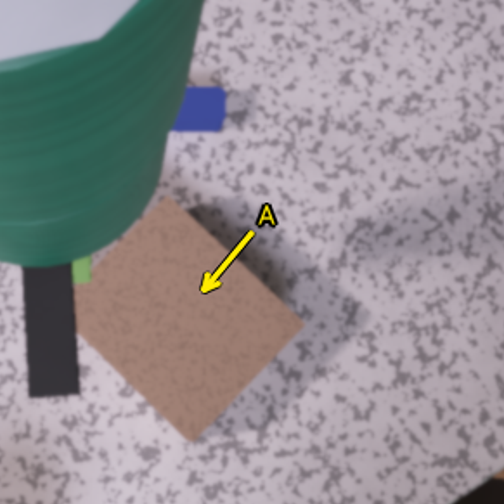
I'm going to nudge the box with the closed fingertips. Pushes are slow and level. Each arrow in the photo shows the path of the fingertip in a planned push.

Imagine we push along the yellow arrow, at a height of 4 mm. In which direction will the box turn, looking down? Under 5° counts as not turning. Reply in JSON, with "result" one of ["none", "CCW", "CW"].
{"result": "none"}
